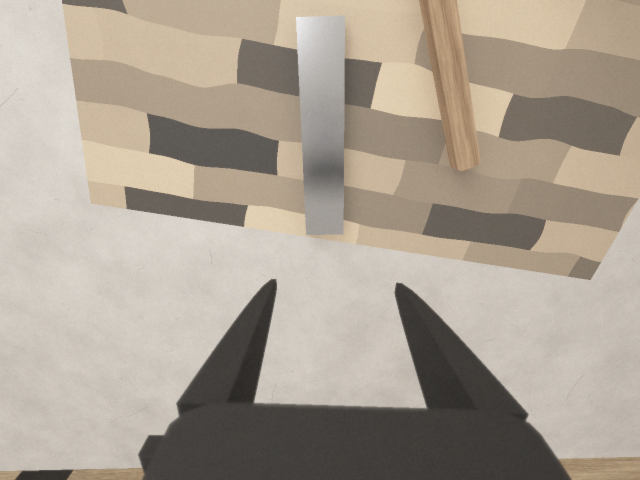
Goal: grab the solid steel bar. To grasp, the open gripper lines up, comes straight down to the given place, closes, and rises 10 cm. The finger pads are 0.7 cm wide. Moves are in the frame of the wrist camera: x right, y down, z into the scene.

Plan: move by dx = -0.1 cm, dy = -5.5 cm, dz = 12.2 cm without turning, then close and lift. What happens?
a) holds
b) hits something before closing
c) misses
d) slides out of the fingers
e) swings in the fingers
e
